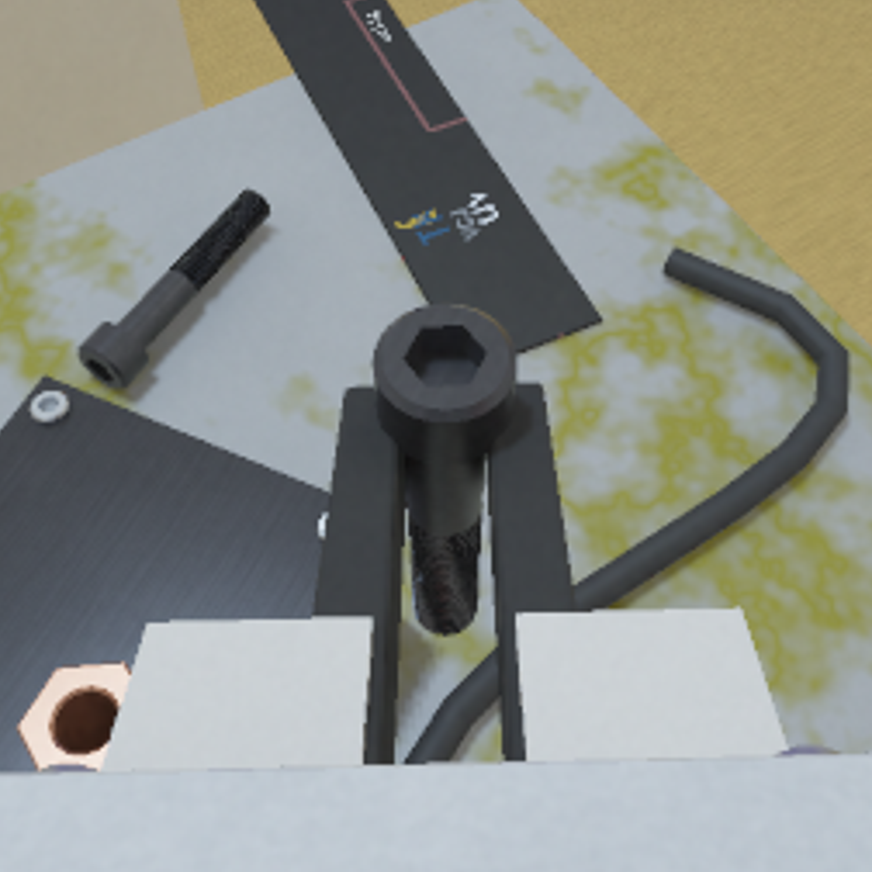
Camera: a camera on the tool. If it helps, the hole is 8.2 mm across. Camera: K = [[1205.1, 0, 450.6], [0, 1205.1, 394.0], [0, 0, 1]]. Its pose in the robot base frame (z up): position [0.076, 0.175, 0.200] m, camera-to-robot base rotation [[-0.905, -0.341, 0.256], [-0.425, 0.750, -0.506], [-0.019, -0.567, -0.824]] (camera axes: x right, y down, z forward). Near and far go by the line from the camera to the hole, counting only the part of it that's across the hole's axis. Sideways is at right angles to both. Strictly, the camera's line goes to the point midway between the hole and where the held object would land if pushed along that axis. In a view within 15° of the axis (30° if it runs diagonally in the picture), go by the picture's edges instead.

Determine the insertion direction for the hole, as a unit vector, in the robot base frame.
[0.00, 0.00, -1.00]
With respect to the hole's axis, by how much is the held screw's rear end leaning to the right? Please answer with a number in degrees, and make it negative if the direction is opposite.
1
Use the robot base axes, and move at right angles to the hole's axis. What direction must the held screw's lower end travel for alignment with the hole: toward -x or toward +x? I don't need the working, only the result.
+x
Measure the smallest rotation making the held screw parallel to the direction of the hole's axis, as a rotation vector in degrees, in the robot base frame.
[1, 2, 0]
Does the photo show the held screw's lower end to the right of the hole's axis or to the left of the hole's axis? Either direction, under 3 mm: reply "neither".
right
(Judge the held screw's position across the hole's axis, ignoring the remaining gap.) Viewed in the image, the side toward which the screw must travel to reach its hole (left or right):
Left
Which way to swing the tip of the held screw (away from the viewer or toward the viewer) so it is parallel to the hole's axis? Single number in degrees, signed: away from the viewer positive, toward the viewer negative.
-2
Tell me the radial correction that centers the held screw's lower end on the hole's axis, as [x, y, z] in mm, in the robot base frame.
[38.8, 27.4, 0.0]
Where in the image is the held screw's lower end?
(445, 606)
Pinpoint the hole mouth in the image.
(85, 720)
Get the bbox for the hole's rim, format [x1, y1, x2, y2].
[52, 689, 117, 751]
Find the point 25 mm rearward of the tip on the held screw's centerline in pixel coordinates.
(445, 510)
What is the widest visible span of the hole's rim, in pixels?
69
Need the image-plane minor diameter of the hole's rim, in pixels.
57
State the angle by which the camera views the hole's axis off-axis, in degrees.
26
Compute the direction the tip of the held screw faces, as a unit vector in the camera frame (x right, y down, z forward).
[0.00, 0.55, 0.84]
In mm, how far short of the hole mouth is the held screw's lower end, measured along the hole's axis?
15.7 mm
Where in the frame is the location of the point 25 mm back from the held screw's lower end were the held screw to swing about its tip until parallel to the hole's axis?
(439, 505)
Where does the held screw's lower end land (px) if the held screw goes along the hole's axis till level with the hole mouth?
(448, 656)
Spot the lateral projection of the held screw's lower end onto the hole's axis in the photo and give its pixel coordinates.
(49, 674)
